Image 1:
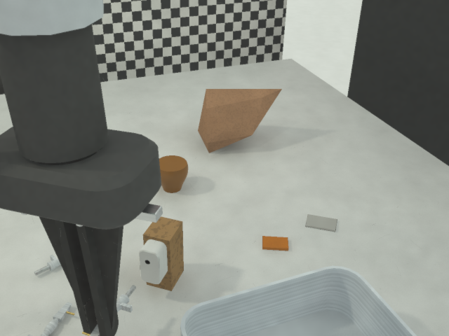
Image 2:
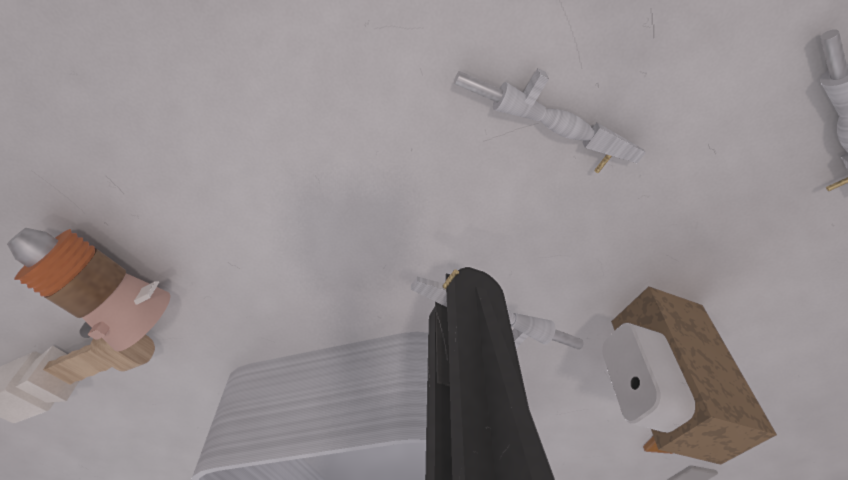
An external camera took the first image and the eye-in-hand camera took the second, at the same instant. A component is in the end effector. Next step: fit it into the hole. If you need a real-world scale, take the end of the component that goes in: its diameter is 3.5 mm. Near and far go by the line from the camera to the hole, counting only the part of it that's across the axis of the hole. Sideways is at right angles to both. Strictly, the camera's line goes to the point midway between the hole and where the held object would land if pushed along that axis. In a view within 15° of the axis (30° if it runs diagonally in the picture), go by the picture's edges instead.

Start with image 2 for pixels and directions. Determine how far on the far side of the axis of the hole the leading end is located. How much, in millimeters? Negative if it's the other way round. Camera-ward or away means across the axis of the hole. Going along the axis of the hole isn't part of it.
4.1
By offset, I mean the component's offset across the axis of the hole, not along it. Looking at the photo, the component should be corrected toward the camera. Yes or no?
Yes
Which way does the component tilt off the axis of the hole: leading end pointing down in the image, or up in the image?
Down
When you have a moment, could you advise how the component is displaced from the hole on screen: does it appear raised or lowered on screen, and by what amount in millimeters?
Raised, 6.8 mm
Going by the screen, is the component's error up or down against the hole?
The error is up on the screen.
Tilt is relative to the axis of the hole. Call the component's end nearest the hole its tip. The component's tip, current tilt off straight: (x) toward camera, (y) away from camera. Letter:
y
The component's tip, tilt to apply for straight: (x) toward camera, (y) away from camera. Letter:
x
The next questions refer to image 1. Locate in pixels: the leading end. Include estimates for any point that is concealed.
[134, 286]
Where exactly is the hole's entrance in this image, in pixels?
[147, 262]
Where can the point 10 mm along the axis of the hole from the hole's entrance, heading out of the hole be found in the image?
[141, 270]
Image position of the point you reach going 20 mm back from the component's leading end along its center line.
[119, 305]
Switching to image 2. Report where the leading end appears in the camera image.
[579, 344]
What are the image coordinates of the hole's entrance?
[635, 383]
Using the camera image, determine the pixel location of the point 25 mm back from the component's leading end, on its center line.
[513, 319]
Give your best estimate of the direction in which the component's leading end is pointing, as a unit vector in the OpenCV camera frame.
[0.89, 0.36, 0.29]
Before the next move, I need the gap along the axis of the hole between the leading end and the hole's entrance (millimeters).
19.8
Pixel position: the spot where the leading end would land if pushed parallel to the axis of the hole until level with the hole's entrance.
[630, 359]
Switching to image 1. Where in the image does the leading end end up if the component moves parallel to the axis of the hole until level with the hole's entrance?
[146, 269]
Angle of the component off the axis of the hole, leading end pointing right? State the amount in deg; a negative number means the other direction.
4
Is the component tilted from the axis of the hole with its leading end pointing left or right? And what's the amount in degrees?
4° right
